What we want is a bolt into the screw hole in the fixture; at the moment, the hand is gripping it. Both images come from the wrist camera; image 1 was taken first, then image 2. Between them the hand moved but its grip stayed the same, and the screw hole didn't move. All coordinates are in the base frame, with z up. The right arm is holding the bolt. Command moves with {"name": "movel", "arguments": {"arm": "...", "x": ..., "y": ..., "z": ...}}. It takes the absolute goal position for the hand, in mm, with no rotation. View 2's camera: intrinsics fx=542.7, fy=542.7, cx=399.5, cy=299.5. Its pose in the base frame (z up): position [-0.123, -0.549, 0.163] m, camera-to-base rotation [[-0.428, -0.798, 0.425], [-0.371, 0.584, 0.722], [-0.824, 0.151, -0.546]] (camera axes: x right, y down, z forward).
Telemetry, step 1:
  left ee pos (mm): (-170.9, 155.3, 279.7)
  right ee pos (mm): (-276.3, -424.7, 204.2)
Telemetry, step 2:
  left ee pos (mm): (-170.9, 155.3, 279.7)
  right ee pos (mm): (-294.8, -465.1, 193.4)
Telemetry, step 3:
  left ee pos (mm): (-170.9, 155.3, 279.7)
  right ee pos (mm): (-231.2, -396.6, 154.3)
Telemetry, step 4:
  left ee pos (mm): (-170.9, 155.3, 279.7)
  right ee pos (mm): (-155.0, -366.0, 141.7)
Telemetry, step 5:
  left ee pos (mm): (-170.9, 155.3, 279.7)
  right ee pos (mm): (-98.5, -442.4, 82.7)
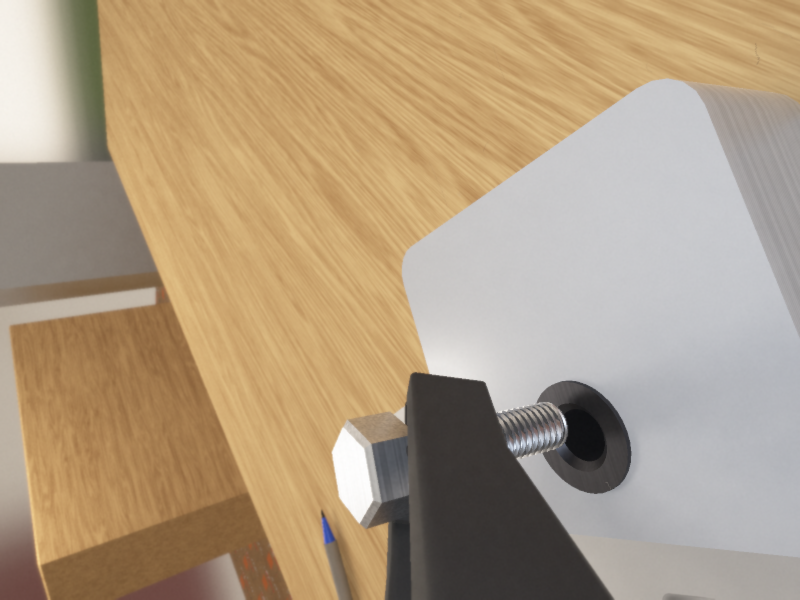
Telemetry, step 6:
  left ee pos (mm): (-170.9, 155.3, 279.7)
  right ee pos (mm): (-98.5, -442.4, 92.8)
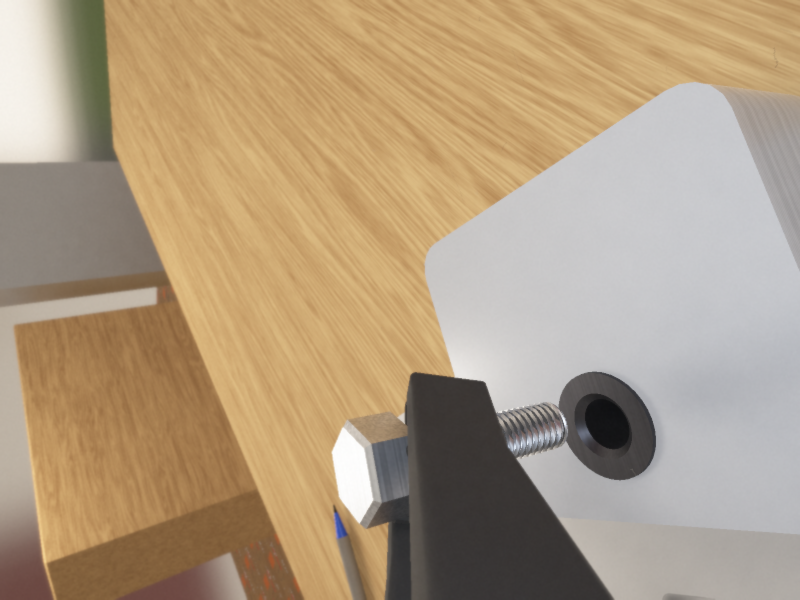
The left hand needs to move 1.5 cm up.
{"name": "movel", "arguments": {"arm": "left", "x": -170.9, "y": 155.3, "z": 294.7}}
